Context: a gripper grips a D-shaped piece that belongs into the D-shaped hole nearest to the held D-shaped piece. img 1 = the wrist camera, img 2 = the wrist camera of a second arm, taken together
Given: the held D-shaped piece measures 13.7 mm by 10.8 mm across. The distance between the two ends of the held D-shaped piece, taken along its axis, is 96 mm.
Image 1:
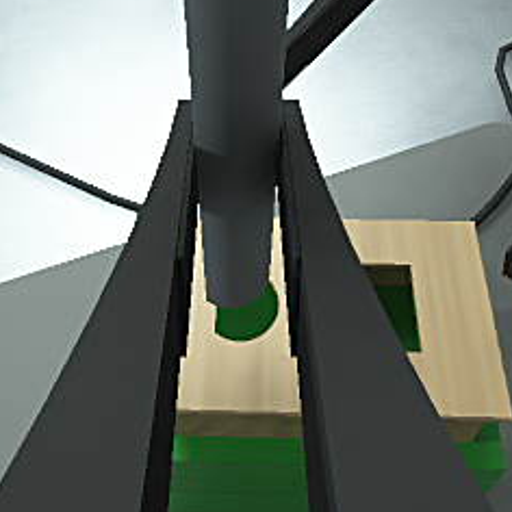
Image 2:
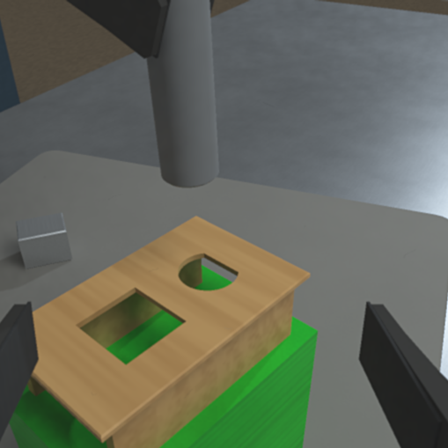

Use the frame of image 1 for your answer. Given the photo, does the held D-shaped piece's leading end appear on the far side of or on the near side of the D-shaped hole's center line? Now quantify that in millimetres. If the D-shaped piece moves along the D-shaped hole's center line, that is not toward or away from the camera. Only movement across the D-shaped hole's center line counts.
Near side, 5.8 mm
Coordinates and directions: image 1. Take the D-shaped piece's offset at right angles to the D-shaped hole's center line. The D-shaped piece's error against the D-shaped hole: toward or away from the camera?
Toward
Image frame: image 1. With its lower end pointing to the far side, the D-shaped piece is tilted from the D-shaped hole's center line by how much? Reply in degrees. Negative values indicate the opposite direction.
2
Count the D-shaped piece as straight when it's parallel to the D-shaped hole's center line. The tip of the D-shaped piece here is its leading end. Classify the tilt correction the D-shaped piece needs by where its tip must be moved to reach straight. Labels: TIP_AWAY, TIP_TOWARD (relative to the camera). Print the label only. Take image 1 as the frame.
TIP_TOWARD
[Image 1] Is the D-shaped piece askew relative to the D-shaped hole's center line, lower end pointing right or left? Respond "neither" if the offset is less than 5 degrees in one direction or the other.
neither
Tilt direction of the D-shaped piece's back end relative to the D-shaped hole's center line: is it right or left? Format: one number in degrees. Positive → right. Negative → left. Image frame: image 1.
1
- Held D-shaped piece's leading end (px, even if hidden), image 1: [230, 271]
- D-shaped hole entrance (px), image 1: [240, 303]
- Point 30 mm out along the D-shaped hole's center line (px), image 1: [237, 226]
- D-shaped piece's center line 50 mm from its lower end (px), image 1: [226, 89]
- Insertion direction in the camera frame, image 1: [0.02, 0.68, 0.73]
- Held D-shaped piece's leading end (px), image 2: [190, 174]
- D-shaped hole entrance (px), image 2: [208, 271]
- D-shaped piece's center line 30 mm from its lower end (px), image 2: [178, 43]
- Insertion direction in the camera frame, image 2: [0.04, 0.78, 0.62]
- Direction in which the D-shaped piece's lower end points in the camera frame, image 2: [0.07, 0.78, 0.62]
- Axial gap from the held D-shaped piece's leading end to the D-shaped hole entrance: 25.2 mm
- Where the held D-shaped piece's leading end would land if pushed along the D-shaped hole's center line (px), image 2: [194, 259]
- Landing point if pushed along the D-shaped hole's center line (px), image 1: [233, 331]
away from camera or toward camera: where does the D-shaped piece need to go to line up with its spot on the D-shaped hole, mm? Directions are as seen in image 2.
toward camera, 5.0 mm
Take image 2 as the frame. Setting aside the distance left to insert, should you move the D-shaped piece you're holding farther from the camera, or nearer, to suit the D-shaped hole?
Nearer
